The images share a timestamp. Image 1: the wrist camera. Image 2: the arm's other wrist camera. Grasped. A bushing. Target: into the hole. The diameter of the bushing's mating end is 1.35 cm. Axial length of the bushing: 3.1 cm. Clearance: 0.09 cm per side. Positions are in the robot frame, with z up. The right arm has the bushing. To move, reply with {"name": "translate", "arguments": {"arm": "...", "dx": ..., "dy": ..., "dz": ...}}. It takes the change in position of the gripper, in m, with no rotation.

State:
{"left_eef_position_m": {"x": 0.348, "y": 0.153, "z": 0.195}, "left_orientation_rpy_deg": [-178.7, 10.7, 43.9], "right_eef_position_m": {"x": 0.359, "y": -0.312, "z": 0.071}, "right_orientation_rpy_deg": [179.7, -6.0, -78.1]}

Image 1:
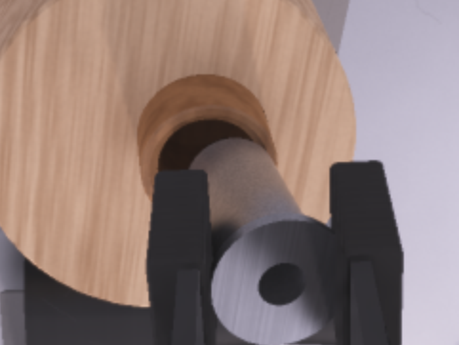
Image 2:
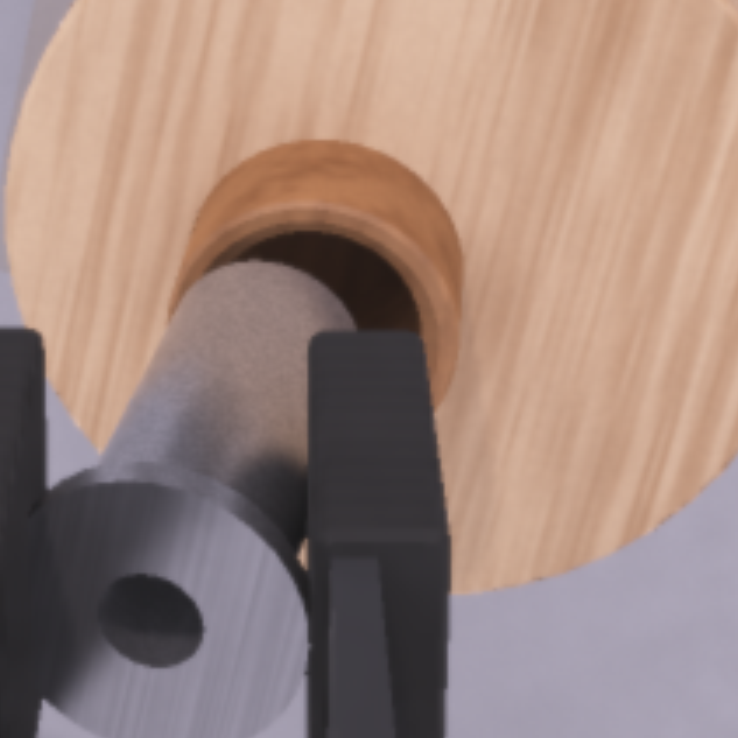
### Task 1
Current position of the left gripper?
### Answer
{"x": 0.348, "y": 0.153, "z": 0.195}
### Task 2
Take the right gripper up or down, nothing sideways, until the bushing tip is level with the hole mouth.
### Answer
{"name": "translate", "arguments": {"arm": "right", "dx": 0.000, "dy": 0.000, "dz": -0.003}}
